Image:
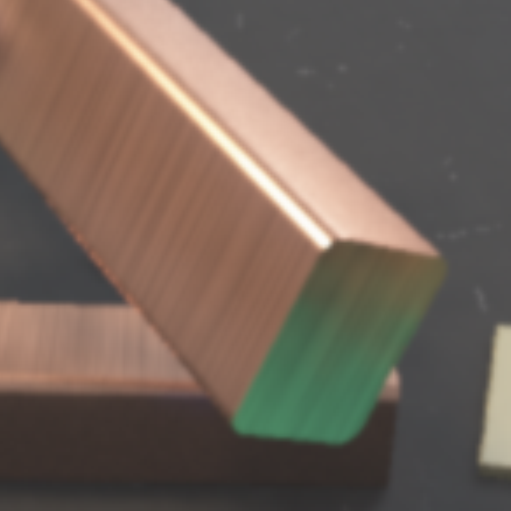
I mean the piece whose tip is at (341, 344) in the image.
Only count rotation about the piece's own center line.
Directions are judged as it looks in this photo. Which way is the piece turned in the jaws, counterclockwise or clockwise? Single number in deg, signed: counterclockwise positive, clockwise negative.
-22
